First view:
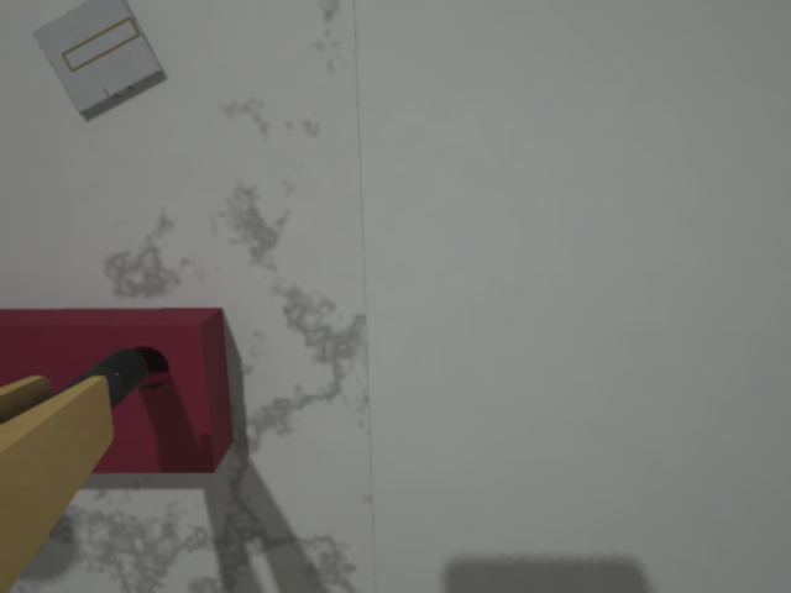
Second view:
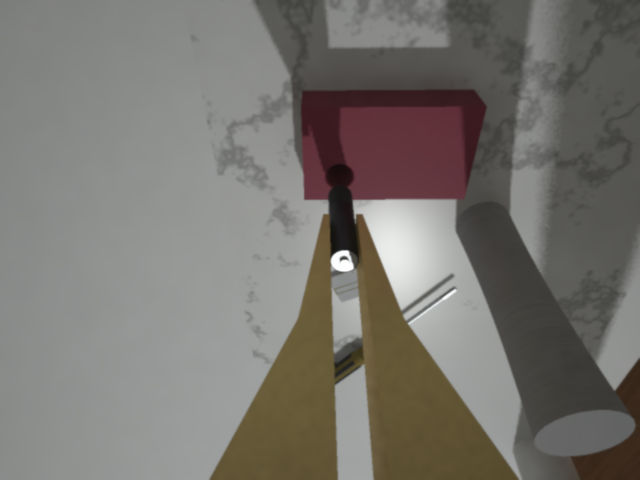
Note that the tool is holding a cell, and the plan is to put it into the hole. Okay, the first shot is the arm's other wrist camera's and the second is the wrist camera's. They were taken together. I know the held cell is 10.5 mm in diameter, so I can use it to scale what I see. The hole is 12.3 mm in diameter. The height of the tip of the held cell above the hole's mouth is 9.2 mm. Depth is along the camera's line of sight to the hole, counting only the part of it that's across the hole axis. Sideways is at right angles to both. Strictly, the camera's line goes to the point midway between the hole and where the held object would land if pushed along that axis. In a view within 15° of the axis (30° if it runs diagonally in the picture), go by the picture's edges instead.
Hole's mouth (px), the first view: (145, 368)
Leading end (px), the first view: (128, 367)
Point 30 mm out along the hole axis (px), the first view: (84, 417)
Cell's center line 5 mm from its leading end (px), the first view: (118, 375)
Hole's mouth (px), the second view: (339, 176)
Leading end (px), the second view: (340, 195)
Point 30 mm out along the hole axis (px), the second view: (342, 216)
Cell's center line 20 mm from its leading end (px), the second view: (341, 222)
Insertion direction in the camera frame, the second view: [0.00, -0.63, 0.77]
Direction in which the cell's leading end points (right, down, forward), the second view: [0.00, -0.62, 0.79]
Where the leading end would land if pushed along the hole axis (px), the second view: (339, 184)
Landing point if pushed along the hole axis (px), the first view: (144, 355)

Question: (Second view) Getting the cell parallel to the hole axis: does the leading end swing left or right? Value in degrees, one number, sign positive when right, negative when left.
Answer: 0

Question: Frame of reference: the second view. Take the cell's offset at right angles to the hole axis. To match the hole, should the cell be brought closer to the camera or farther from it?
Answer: Closer

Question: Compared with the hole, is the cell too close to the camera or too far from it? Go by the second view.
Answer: Too far

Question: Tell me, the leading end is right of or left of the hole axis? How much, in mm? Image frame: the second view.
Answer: 0 mm
